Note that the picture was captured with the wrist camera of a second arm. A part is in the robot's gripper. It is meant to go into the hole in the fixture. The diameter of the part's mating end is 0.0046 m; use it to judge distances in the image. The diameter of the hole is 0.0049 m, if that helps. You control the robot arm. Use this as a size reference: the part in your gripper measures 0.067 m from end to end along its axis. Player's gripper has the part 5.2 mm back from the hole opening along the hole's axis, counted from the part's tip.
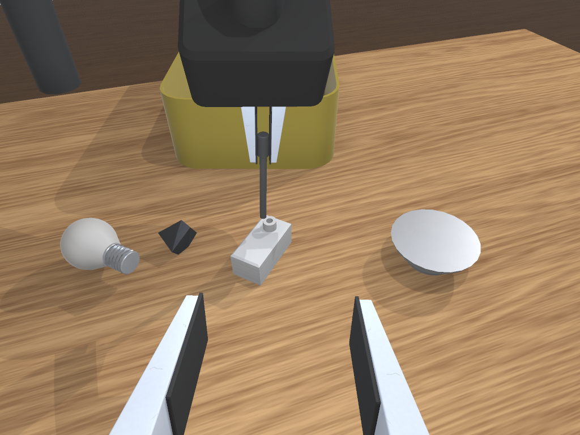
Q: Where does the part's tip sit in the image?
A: [263, 217]
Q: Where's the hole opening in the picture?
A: [269, 220]
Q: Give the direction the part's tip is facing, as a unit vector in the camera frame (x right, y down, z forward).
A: [-0.05, 0.73, 0.68]
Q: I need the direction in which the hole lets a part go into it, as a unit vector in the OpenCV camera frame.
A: [0.01, 0.73, 0.69]
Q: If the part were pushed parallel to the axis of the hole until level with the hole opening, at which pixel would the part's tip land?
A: [263, 222]
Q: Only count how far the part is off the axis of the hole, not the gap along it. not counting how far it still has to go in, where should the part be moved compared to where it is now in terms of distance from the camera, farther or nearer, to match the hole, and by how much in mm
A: farther, 1.6 mm
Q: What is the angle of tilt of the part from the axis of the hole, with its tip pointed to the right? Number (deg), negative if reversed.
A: -3
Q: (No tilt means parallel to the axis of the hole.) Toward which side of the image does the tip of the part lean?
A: Left
